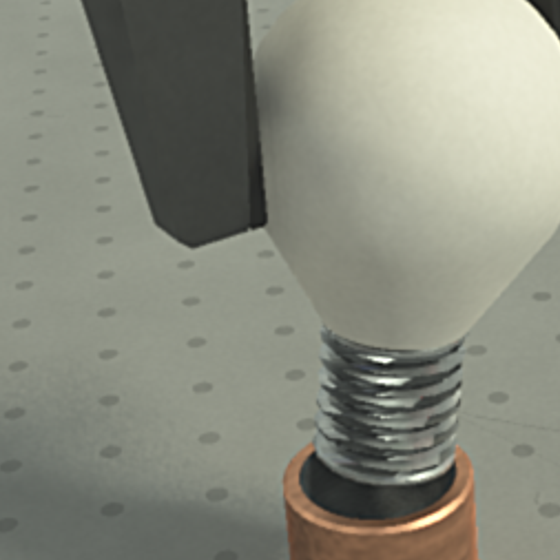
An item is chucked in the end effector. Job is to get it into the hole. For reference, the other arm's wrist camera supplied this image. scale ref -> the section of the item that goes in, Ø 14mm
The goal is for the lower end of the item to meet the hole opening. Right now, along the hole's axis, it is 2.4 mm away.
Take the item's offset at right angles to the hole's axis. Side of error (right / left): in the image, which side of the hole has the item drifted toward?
Right
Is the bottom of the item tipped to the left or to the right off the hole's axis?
left
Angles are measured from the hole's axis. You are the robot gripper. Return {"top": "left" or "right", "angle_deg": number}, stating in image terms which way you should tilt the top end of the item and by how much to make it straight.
{"top": "left", "angle_deg": 8}
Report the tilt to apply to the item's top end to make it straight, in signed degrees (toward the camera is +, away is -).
+5°
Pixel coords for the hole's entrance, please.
(377, 472)
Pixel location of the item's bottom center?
(384, 452)
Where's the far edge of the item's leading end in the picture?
(380, 419)
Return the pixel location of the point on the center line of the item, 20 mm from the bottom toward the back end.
(399, 258)
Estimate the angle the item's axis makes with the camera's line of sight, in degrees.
62
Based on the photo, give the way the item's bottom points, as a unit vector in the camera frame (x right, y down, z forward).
[-0.06, 0.96, 0.27]
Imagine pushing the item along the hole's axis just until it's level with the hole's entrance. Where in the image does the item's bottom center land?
(385, 473)
